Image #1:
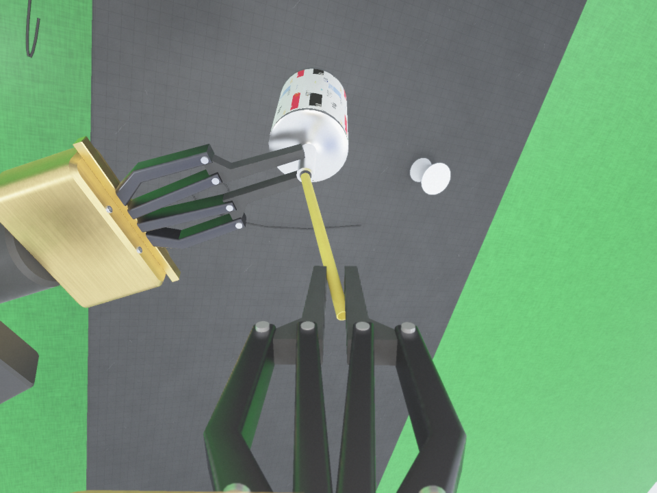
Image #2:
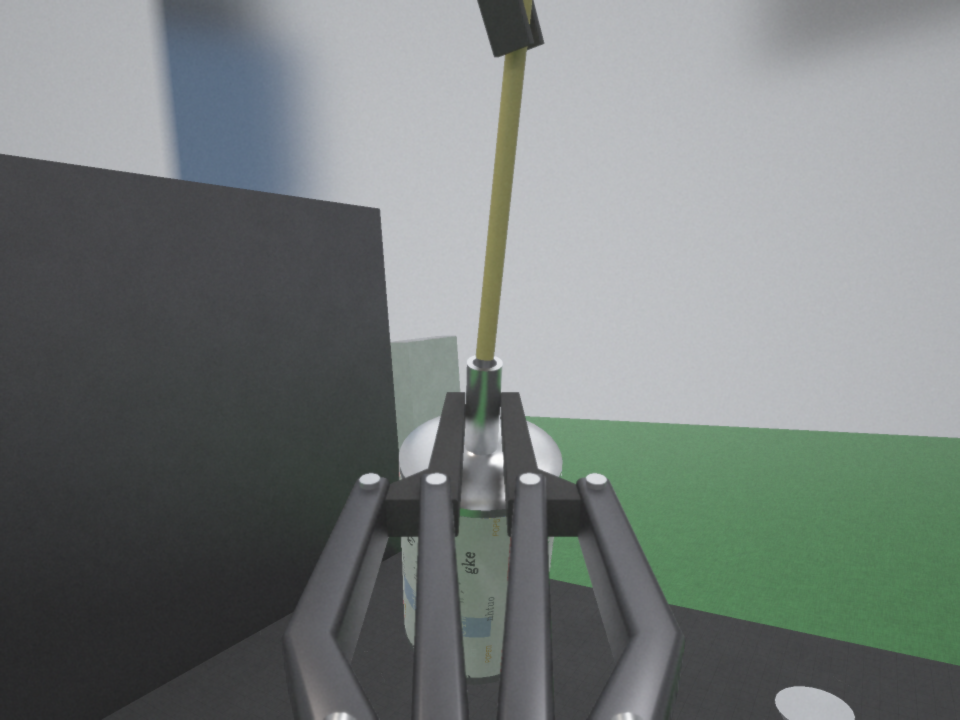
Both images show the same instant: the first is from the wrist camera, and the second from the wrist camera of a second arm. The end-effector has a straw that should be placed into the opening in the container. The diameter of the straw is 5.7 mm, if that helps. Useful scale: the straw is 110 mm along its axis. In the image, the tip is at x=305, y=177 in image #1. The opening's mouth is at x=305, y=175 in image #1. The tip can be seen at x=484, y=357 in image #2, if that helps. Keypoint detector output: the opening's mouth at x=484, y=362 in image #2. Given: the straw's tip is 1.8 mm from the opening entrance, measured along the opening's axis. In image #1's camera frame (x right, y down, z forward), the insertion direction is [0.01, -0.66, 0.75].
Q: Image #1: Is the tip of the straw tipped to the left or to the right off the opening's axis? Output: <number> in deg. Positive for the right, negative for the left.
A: -12
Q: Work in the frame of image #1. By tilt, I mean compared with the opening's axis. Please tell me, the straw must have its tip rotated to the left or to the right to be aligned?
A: To the right.
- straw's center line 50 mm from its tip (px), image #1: x=318, y=227
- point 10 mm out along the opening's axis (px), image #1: x=304, y=184
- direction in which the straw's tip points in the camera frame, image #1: [-0.19, -0.65, 0.73]
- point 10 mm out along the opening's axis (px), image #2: x=486, y=333
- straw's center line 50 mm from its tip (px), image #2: x=502, y=188
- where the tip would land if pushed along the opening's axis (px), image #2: x=484, y=362
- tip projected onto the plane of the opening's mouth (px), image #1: x=305, y=175
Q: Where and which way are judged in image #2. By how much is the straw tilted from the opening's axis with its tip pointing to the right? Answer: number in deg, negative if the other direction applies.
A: -3
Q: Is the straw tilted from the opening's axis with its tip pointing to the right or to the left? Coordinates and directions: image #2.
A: left
